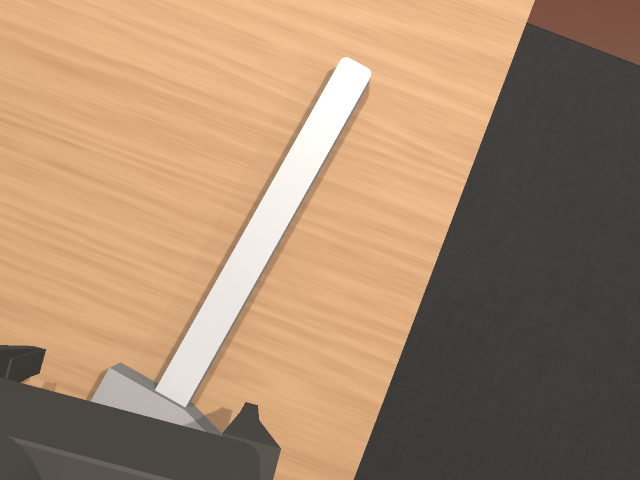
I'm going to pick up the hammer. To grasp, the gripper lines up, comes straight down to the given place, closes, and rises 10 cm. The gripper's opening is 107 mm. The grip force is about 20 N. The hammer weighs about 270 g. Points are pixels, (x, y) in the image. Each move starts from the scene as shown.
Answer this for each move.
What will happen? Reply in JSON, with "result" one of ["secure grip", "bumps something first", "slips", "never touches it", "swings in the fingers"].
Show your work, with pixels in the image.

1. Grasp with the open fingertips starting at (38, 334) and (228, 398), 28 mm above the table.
Way in: clear.
Between the pads: nothing. They close 7 mm short of it.
Answer: {"result": "never touches it"}

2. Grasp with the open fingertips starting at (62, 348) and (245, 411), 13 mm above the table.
Way in: clear.
The fingers overlap it by 8 mm from their tips.
Width at the pads: 48 mm
Once gripped, the pads press on it about 10° from head-on.
Weight: about 270 g
Center of mass: (173, 384), 12 mm horizontally from the middle of where it's gripped
The pads can hold that.
Answer: {"result": "secure grip"}

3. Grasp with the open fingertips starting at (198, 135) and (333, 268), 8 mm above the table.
Way in: clear.
The fingers overlap it by 8 mm from their tips.
Width at the pads: 24 mm
Once gripped, the pads press on it about 15° from head-on.
Weight: about 270 g
Center of mass: (173, 384), 111 mm horizontally from the middle of where it's gripped
That's more twist than the pads can resist.
Answer: {"result": "swings in the fingers"}

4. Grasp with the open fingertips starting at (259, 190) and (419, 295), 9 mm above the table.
Way in: clear.
The fingers overlap it by 7 mm from their tips.
Width at the pads: 21 mm
Once gripped, the pads press on it about 10° from head-on.
Weight: about 270 g
Center of mass: (173, 384), 116 mm horizontally from the middle of where it's gripped
That's more twist than the pads can resist.
Answer: {"result": "swings in the fingers"}

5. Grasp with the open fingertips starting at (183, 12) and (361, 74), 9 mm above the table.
Way in: a finger hits the hammer at (365, 67).
Answer: {"result": "bumps something first"}
